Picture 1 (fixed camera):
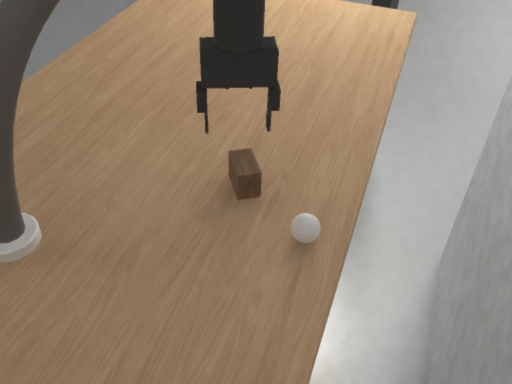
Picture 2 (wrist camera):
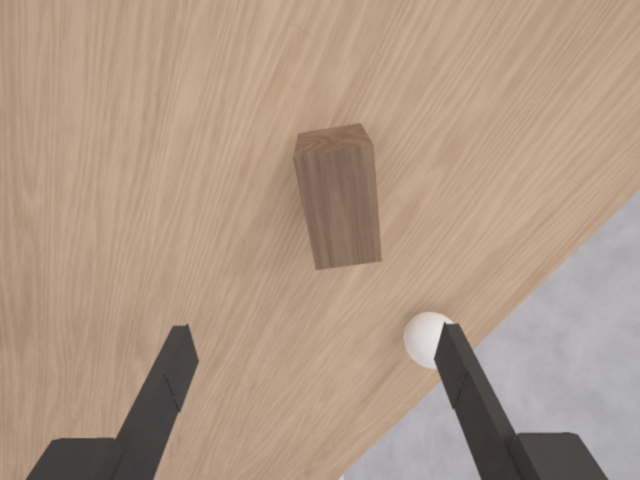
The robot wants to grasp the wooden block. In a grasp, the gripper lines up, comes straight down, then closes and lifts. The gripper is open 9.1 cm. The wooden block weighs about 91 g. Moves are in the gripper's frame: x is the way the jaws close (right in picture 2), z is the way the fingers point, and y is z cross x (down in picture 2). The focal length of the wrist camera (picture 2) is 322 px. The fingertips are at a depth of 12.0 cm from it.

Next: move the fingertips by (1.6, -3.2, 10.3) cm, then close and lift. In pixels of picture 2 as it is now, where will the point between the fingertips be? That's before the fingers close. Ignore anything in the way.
(342, 167)

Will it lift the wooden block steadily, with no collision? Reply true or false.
true
